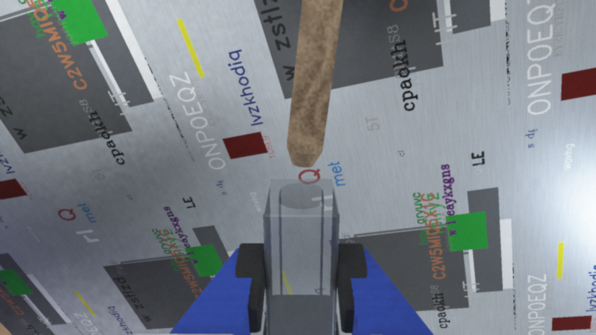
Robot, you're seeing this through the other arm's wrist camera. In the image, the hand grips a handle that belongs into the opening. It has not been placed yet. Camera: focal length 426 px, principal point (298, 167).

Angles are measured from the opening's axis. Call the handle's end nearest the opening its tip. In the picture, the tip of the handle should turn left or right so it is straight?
right
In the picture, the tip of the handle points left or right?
left
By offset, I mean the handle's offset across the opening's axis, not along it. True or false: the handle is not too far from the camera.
False
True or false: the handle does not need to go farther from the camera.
True
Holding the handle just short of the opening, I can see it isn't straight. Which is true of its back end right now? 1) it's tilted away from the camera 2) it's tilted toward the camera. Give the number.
1
